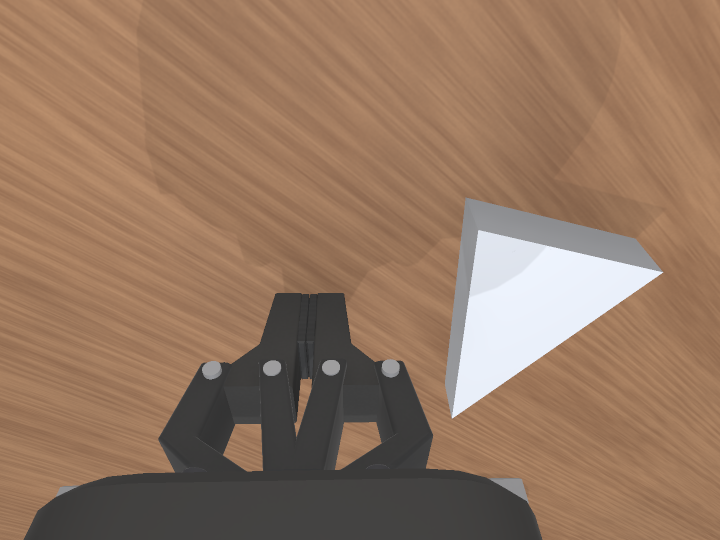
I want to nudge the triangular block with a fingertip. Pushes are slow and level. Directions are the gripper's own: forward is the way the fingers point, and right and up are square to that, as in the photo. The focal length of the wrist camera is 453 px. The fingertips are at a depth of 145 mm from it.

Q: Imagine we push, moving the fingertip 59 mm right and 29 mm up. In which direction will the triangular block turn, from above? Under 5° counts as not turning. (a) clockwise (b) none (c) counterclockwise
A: a

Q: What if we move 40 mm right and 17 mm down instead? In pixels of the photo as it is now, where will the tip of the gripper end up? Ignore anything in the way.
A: (430, 346)

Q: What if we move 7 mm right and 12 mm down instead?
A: (333, 338)

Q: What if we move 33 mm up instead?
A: (304, 226)

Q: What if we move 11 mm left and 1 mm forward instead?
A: (277, 310)
